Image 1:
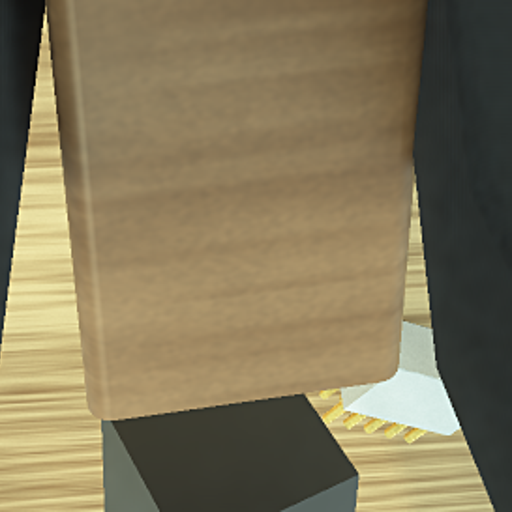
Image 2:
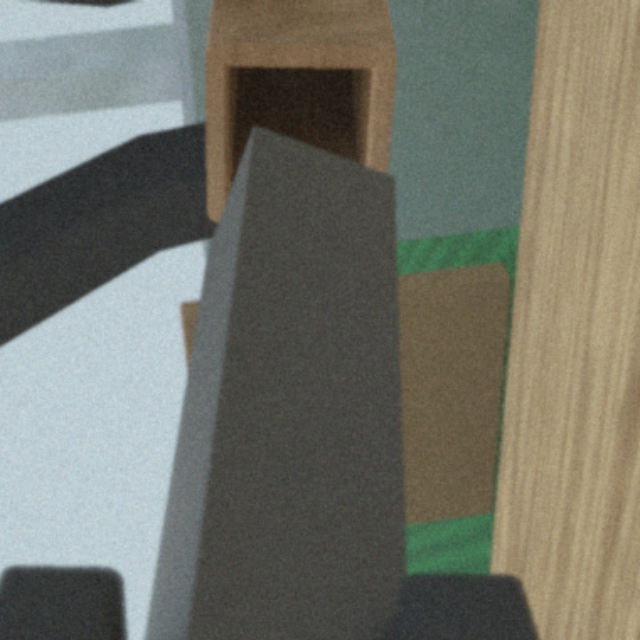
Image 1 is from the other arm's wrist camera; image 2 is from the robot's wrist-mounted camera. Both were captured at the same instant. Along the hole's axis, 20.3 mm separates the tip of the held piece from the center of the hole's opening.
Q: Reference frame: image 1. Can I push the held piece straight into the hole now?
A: Not yet. Swing the held piece's back end 3° further from the camera, pivoting on its tip. Roll it 19° anticlockwise, as seen from its back end. Then guide it straight in.
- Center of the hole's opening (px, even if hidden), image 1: [223, 275]
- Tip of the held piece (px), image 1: [227, 437]
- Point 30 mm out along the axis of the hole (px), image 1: [228, 502]
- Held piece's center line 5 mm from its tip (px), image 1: [225, 475]
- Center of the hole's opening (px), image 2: [298, 138]
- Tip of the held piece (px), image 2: [298, 215]
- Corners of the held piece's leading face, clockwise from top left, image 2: [254, 125], [394, 176], [338, 297], [207, 252]
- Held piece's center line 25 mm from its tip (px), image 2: [289, 341]
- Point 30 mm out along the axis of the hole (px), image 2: [300, 256]
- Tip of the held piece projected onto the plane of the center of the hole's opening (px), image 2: [297, 139]
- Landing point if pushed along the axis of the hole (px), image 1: [223, 276]
